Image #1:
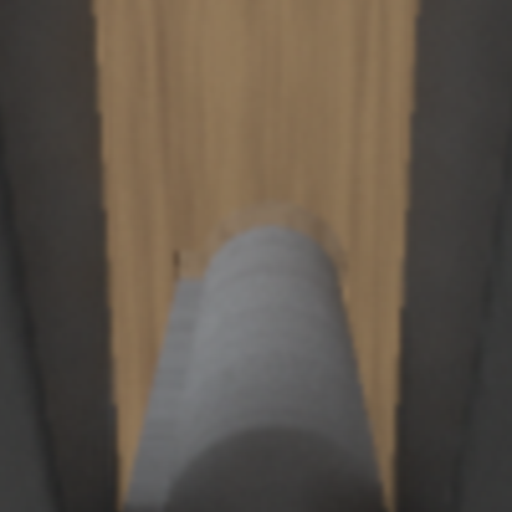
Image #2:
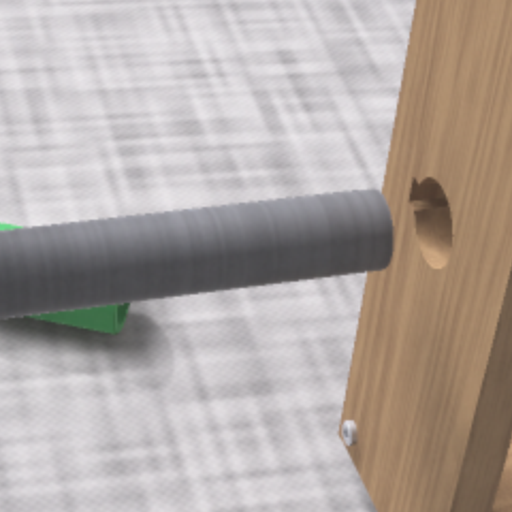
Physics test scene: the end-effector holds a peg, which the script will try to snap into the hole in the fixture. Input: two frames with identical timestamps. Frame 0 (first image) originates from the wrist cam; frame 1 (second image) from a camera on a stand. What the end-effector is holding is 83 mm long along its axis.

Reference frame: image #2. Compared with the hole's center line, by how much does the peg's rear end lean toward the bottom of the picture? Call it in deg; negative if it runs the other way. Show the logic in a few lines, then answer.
Tip at [377, 229]
30 mm back along its center line: [164, 255]
If it were straight, that would be at [164, 256]
The difference has a component of 0.8 px toward the top of the picture
At about 7.69 px/mm, that's 0.8 / 7.69 = 0.1 mm
Its rear end leans asin(0.1 / 30) = 0° that way
Answer: 0
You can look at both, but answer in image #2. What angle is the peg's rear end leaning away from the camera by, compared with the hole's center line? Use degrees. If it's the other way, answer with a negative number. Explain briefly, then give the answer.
If it were straight, the peg would be seen about 68° from end-on
It's seen about 68° from end-on
Its rear end leans 68 - 68 = 0°
Answer: 0
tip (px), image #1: [271, 296]
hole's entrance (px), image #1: [272, 276]
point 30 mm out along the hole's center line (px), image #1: [276, 361]
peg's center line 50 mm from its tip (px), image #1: [275, 489]
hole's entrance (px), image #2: [433, 223]
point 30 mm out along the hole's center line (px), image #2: [224, 249]
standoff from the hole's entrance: 8.1 mm
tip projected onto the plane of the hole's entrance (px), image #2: [432, 222]
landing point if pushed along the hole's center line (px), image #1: [271, 276]
